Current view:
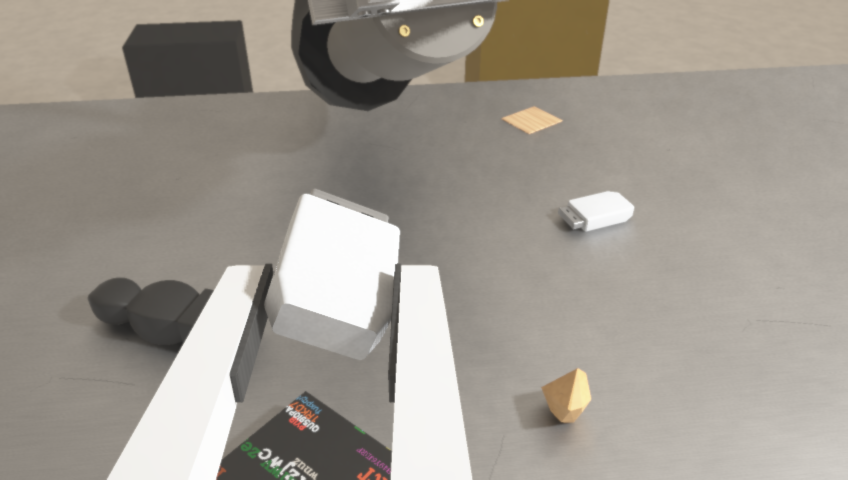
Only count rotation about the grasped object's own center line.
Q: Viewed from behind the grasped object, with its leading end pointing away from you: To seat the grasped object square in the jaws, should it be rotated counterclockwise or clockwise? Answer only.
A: Counterclockwise
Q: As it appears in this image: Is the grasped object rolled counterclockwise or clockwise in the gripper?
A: Clockwise
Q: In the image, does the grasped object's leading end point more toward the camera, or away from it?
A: Away
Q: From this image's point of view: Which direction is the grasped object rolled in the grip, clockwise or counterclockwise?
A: Clockwise
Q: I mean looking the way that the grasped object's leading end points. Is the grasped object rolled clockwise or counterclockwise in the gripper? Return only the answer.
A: Clockwise
